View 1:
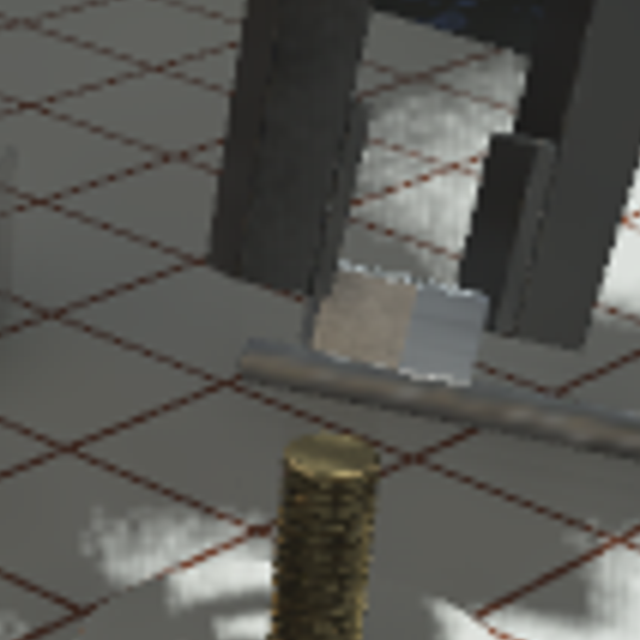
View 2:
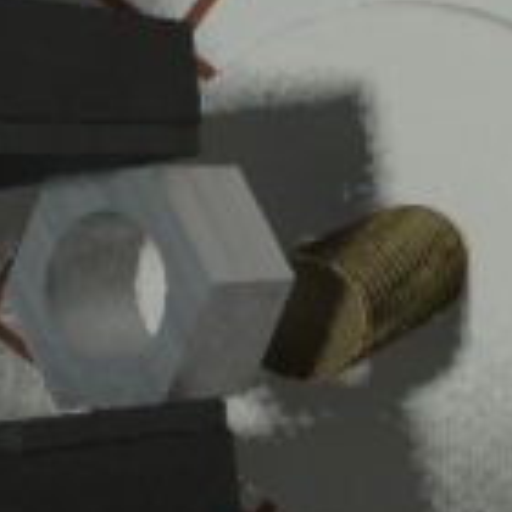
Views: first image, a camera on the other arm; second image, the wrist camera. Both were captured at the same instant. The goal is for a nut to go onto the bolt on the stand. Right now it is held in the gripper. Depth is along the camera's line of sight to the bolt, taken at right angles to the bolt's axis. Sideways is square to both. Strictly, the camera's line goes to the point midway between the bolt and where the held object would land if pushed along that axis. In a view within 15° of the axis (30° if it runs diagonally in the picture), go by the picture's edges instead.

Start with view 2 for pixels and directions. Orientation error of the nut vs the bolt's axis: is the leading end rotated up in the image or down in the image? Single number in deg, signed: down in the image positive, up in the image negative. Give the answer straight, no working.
15
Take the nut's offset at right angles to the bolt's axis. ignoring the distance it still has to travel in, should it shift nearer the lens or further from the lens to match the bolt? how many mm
nearer the lens, 1.7 mm
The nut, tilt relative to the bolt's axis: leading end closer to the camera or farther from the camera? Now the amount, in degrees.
closer, 13°
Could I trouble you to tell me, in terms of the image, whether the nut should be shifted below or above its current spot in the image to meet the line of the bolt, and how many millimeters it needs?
Below, 4.5 mm
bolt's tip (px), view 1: (332, 452)
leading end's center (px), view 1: (382, 364)
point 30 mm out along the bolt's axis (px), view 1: (370, 79)
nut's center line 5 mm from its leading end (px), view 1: (397, 301)
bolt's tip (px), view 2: (299, 319)
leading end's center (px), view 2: (194, 283)
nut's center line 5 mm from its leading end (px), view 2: (128, 287)
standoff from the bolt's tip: 6.3 mm
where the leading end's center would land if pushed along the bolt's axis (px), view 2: (240, 263)
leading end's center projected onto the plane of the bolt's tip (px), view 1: (374, 437)
